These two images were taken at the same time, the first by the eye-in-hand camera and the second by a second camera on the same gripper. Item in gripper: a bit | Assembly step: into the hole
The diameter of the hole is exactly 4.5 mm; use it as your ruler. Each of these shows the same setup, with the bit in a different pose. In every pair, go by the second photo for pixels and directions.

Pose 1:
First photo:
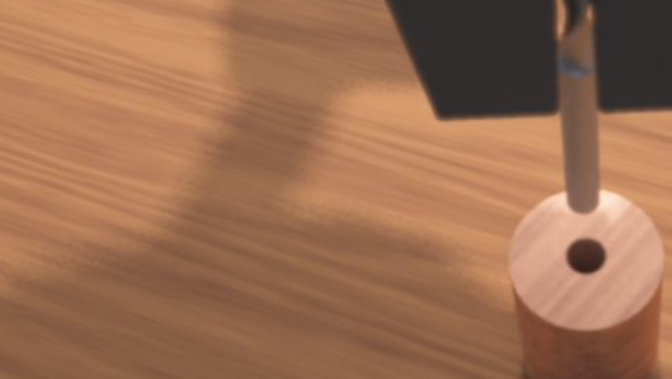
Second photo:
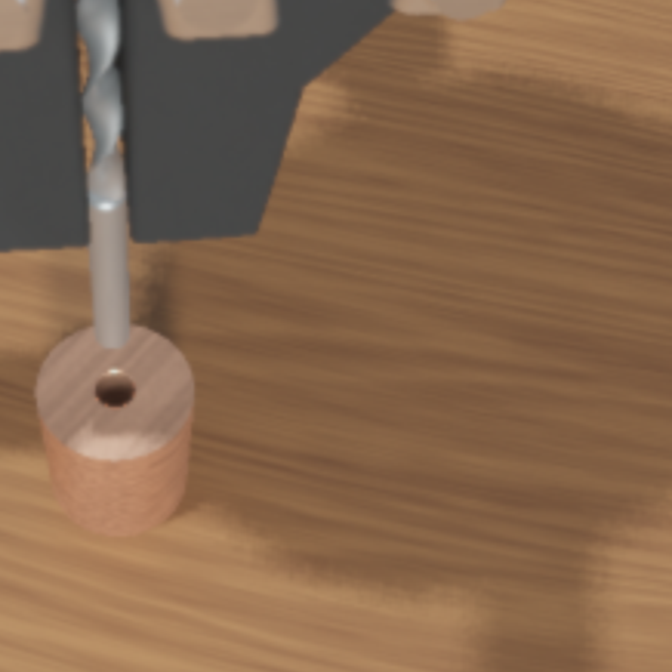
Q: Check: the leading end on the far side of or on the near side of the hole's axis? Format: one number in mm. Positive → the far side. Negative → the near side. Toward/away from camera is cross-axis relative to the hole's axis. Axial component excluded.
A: 0.0
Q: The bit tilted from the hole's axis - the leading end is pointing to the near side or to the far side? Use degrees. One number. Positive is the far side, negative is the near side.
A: 0
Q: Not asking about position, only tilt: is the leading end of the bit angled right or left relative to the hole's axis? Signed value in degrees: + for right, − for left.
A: 0
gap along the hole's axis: 11.3 mm

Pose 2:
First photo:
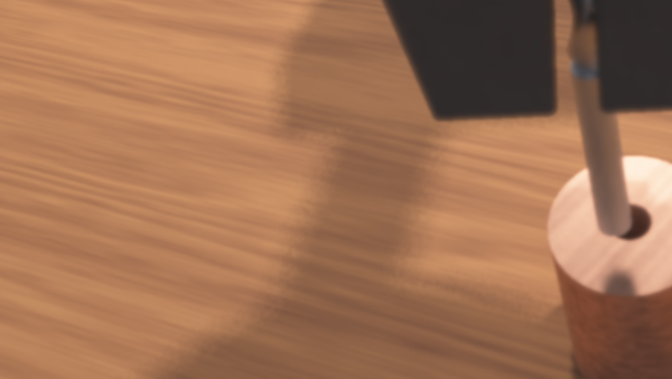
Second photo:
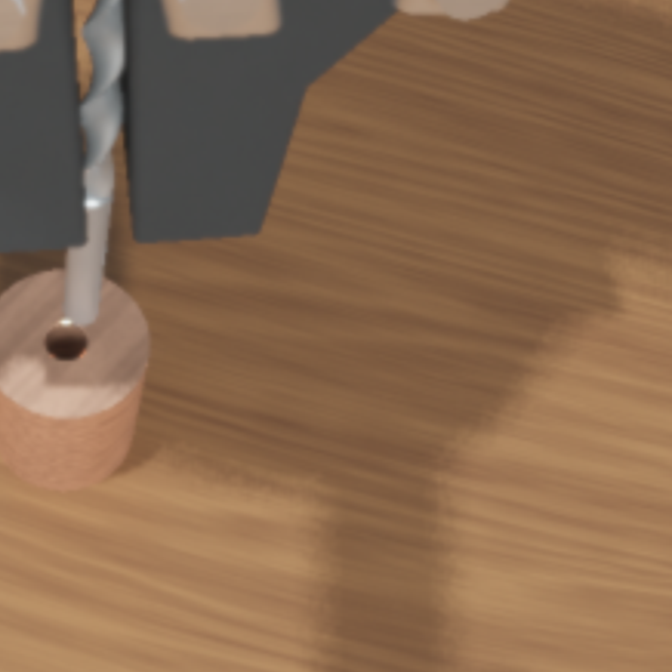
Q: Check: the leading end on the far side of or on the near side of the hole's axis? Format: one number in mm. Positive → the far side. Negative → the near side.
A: 2.2
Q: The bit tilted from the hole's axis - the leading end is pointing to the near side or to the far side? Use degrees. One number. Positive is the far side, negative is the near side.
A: 1
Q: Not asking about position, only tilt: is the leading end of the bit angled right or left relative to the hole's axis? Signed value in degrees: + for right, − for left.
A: -1
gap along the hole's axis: 2.6 mm

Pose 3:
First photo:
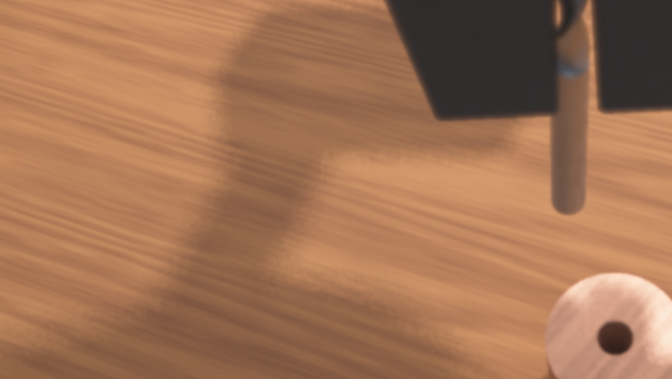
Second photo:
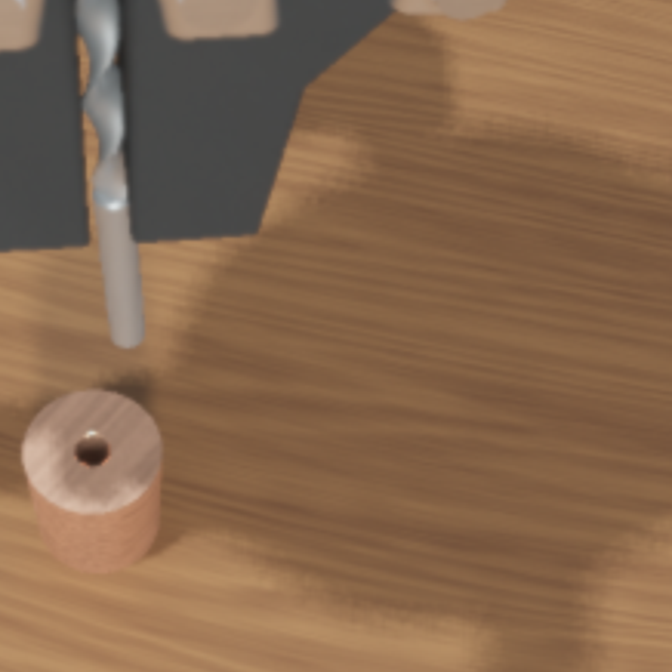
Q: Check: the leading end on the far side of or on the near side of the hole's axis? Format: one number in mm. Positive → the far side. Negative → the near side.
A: -1.3
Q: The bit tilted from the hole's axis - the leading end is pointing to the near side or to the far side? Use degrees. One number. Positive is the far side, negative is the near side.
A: 0
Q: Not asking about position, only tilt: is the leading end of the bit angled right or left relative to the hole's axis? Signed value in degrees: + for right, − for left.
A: 2
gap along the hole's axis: 29.4 mm
